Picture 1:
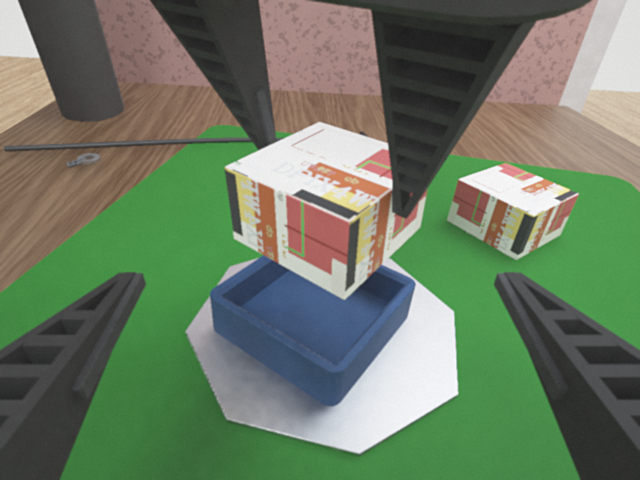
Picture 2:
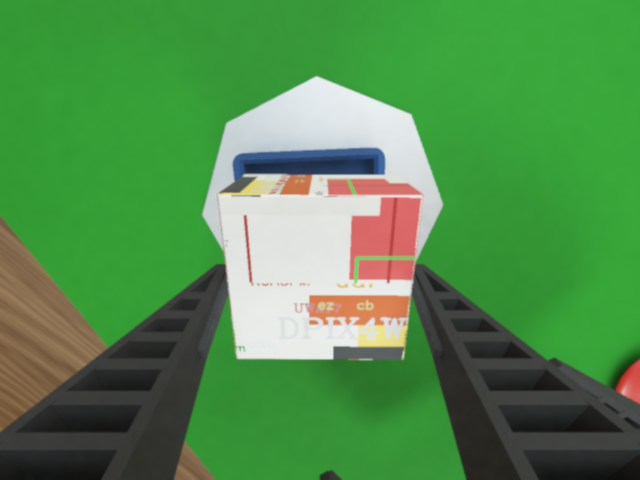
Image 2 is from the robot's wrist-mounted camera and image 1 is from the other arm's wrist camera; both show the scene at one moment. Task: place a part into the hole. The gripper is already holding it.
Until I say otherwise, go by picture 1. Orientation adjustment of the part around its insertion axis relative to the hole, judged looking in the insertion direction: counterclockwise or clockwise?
counterclockwise
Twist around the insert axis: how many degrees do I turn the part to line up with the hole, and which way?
2.5°, counterclockwise
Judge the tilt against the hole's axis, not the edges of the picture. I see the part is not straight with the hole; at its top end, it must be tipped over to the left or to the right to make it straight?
It must be tipped to the right.
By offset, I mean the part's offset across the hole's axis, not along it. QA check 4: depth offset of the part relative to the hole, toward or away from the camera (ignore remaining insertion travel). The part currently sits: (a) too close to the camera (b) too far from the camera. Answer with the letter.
a
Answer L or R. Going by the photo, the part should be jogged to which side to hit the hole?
L
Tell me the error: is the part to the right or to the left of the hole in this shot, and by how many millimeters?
To the right, 3.7 millimeters
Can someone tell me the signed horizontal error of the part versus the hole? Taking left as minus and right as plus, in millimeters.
+3.7 mm
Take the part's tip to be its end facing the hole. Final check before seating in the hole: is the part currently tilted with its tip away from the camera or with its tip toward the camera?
It is tilted with its tip 3.4° away from the camera.
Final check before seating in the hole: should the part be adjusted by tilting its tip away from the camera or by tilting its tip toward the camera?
It should be adjusted by tilting its tip 3.4° toward the camera.
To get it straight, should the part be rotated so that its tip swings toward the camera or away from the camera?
Toward the camera
